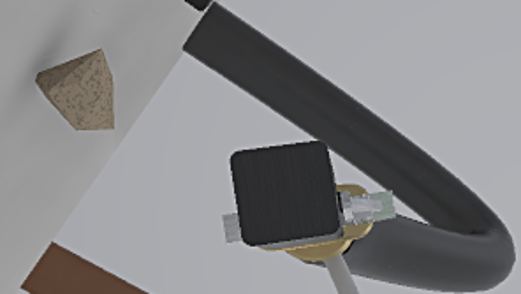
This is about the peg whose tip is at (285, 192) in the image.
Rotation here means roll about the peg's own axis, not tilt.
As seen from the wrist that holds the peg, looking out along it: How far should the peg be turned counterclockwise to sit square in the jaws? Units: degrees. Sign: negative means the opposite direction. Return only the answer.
0
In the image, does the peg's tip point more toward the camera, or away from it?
toward
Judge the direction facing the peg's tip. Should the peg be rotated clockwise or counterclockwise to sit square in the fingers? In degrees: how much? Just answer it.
0 degrees
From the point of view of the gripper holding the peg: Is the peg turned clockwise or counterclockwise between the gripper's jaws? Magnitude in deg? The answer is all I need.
0 degrees
